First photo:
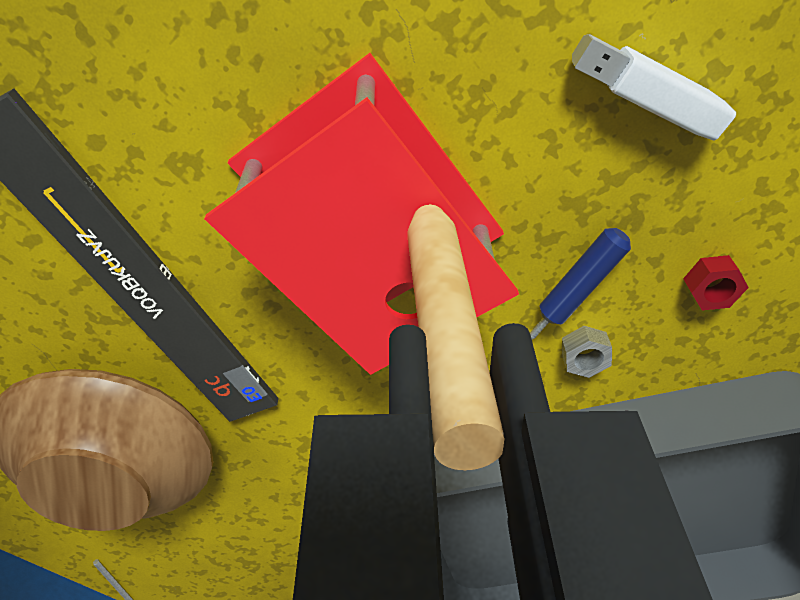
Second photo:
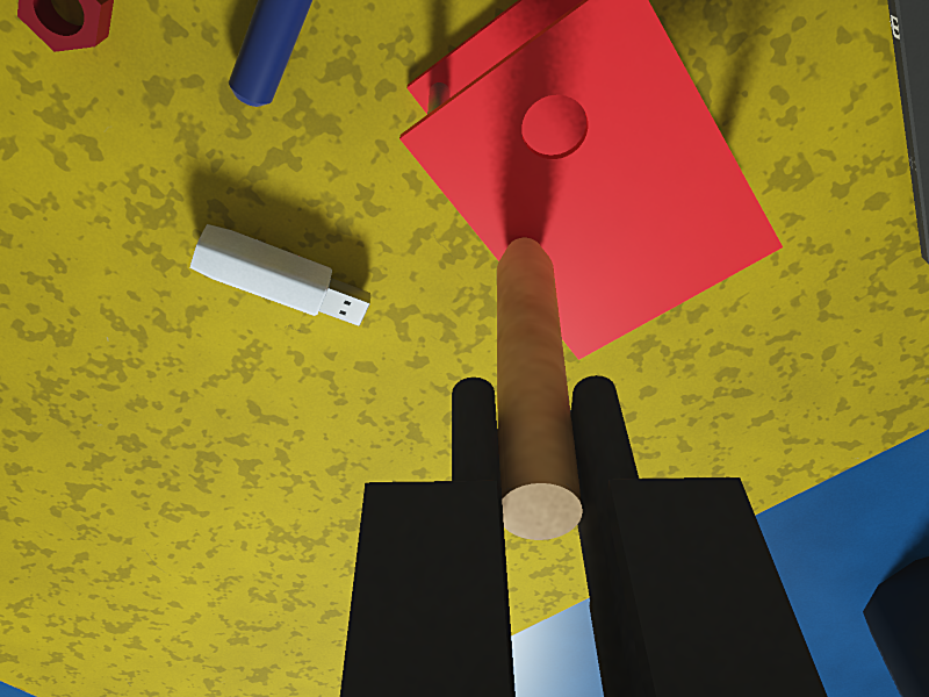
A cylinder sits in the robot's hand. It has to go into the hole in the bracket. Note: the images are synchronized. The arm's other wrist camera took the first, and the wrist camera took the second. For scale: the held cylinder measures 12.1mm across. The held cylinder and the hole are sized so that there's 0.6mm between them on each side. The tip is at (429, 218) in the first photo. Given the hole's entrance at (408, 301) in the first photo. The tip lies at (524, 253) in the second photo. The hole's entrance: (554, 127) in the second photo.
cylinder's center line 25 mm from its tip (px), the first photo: (439, 275)
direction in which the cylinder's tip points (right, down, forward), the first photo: [-0.06, -0.62, 0.78]
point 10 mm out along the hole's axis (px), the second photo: (560, 147)
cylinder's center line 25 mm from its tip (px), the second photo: (527, 318)
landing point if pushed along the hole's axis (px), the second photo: (523, 251)
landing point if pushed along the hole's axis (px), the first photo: (428, 215)
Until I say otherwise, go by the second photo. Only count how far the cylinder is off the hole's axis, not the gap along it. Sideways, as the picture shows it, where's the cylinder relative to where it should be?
Too far left
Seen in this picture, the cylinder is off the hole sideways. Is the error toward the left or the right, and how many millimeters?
Toward the left, 12 mm
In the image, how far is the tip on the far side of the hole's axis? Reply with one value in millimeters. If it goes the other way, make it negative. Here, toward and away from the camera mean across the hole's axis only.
+26
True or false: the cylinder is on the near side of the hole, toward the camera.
False
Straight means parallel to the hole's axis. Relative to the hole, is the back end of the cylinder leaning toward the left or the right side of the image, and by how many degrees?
Toward the left side, 3 degrees
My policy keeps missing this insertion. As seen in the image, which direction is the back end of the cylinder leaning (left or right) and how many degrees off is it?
Left, 3 degrees
